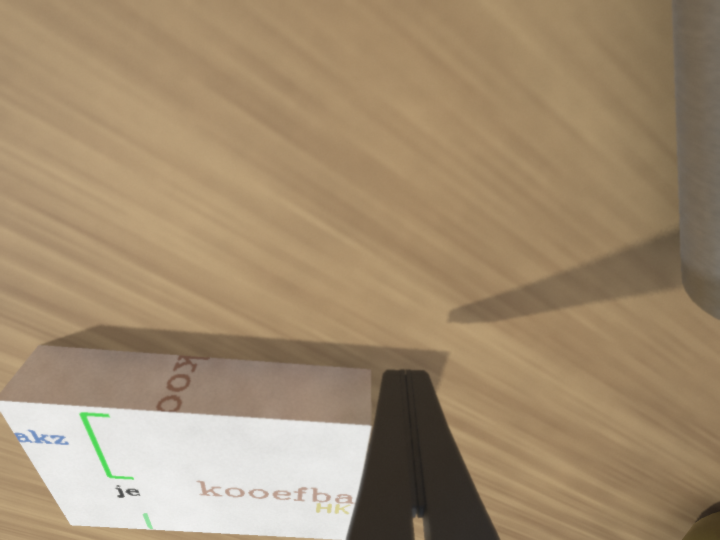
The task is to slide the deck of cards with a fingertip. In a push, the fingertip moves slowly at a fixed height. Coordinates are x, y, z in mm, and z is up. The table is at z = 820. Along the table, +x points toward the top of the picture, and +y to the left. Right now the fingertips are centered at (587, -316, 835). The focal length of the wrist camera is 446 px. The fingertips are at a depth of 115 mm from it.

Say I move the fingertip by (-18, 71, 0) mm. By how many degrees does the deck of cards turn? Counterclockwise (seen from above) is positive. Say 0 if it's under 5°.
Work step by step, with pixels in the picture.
The push goes from (404, 374) to (147, 415).
In the picture, it goes mostly left.
The center of mass is at (210, 452). Projected to the push's height, it's at (205, 467).
The push's line passes above the center of mass.
Pushing left, above the center of mass, turns it counterclockwise.
Answer: 11
